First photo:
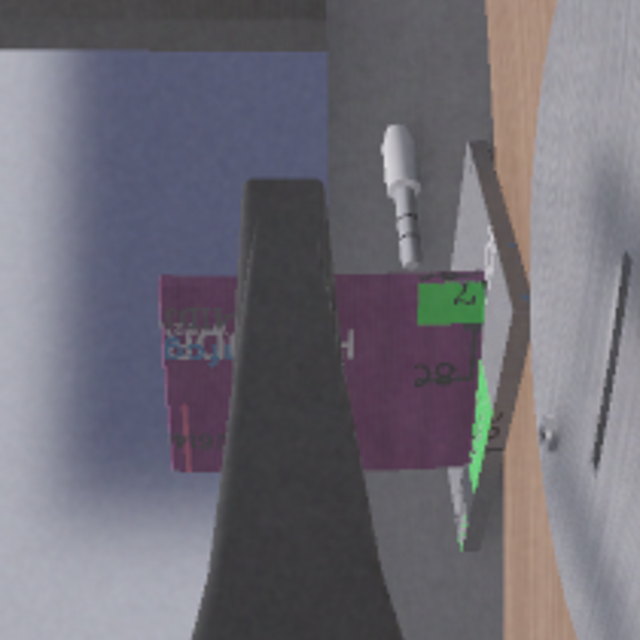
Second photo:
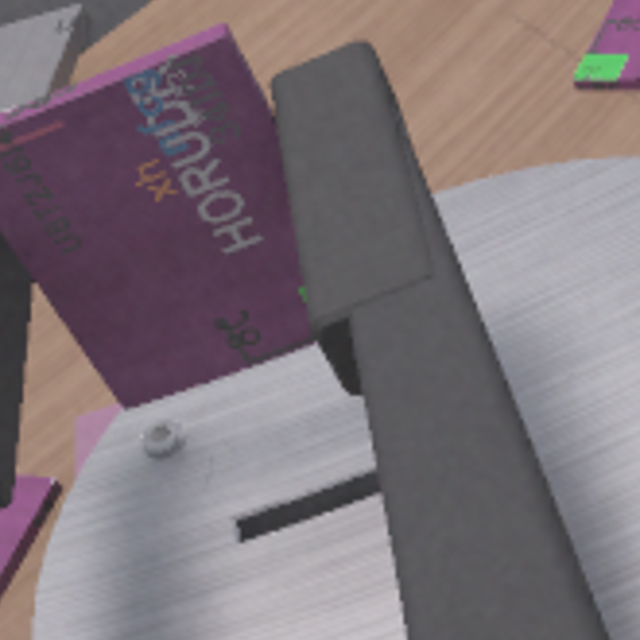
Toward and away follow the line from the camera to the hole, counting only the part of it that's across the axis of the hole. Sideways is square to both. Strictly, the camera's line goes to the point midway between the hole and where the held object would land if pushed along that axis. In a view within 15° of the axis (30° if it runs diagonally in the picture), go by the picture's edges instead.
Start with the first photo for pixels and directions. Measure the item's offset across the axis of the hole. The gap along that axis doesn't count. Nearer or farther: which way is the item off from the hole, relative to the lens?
Farther
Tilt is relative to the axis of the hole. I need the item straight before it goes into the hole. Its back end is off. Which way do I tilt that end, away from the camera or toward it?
Toward the camera.
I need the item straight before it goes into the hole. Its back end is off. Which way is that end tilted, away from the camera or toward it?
Away from the camera.
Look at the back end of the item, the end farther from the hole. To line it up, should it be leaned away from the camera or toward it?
Toward it
